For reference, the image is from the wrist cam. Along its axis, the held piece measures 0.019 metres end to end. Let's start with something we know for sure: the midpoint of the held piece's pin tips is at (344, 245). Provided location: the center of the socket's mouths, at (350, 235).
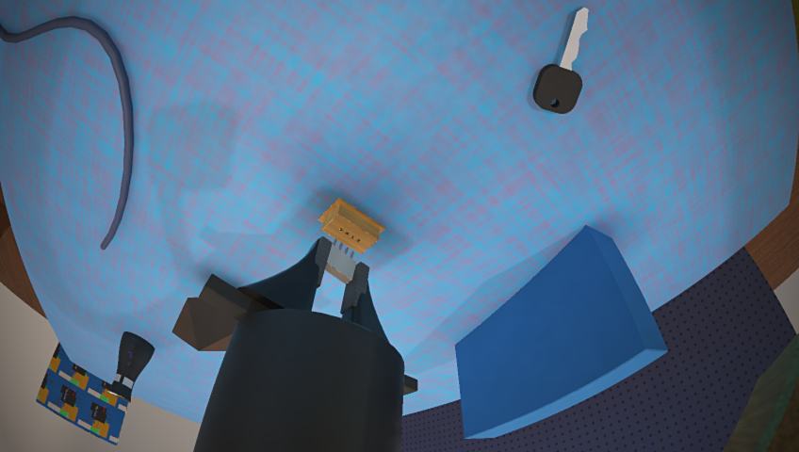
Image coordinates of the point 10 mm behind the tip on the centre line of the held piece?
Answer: (339, 259)

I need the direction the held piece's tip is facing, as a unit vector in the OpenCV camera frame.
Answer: [0.08, -0.59, 0.80]

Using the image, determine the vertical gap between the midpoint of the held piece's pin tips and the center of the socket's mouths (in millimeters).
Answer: 4

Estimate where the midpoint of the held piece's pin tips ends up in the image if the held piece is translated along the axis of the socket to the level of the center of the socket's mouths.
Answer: (345, 239)

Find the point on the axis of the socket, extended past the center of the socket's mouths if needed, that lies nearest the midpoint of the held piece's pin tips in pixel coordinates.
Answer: (349, 241)

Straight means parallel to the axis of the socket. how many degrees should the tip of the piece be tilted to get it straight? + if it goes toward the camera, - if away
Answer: +5°

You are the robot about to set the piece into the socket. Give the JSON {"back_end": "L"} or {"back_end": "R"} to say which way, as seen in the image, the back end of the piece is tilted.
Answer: {"back_end": "L"}

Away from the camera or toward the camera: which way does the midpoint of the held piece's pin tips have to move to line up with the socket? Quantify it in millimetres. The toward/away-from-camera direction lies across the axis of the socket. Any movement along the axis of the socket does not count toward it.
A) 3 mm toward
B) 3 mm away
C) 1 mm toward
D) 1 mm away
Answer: A

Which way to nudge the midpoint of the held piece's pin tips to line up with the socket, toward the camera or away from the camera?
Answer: toward

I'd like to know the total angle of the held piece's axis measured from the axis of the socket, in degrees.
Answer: 8
